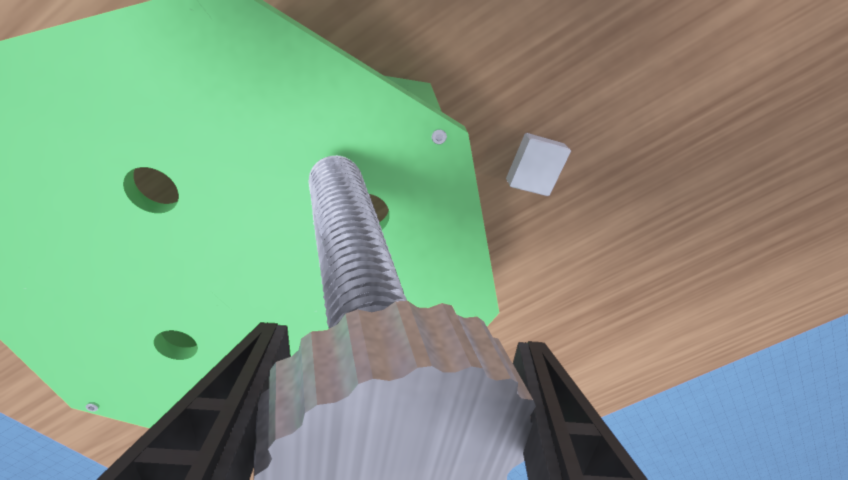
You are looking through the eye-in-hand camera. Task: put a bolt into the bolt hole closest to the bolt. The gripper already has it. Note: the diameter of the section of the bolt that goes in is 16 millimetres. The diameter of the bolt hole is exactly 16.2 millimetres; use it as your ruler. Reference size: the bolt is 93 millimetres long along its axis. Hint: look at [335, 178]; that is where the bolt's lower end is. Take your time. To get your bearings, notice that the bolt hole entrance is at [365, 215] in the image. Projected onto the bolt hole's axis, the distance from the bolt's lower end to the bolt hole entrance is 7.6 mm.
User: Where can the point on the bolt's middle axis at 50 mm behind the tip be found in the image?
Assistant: [359, 276]

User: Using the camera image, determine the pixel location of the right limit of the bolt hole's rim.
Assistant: [389, 218]

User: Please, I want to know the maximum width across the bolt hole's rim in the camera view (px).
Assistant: 48 px

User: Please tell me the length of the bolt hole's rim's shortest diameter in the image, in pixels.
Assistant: 42 px

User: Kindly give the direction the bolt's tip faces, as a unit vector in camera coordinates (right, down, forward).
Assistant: [-0.26, -0.53, 0.81]

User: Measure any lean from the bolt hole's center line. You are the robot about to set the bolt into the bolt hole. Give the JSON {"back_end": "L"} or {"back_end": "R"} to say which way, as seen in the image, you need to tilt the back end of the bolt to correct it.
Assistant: {"back_end": "L"}

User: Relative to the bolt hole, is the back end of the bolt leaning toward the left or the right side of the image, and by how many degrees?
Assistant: Toward the right side, 11 degrees

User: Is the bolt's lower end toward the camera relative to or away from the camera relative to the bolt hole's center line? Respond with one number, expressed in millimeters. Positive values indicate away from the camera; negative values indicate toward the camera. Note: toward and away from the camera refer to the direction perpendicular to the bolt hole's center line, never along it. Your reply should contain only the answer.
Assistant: -15.2

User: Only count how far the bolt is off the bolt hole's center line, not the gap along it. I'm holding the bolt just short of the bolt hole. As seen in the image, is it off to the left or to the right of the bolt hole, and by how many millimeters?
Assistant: To the left, 11.1 mm

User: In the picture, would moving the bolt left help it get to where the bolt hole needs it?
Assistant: No
